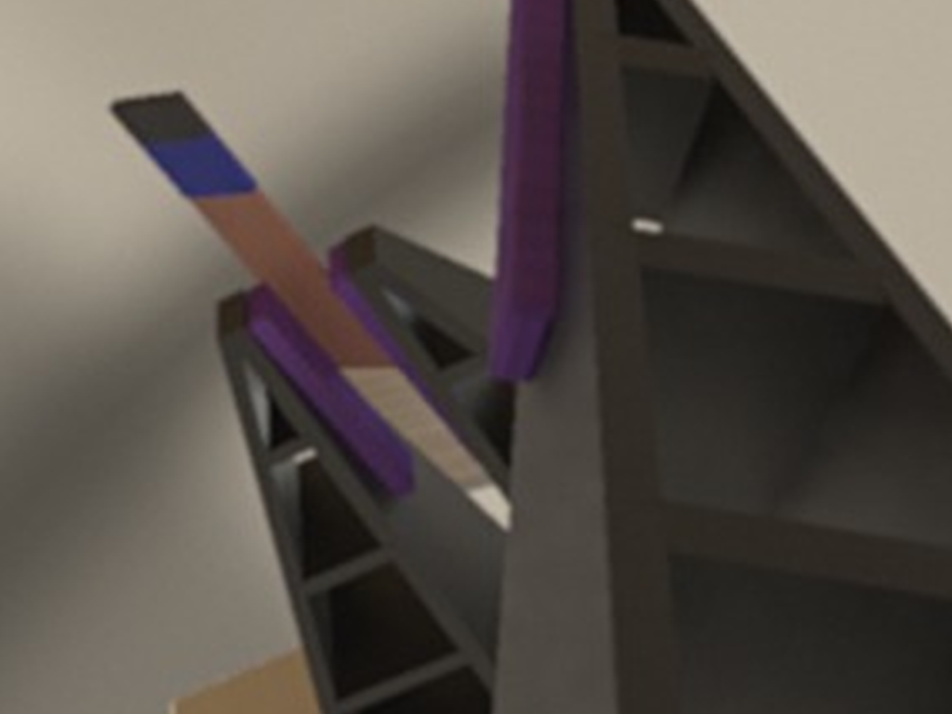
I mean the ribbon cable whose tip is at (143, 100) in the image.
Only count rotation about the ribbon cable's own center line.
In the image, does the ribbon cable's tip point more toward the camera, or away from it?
toward

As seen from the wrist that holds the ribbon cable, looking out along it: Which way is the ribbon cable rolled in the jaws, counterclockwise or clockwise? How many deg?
counterclockwise, 30.8°

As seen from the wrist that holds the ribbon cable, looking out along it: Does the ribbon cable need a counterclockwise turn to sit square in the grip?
no

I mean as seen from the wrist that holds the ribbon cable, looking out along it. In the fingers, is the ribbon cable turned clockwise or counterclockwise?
counterclockwise
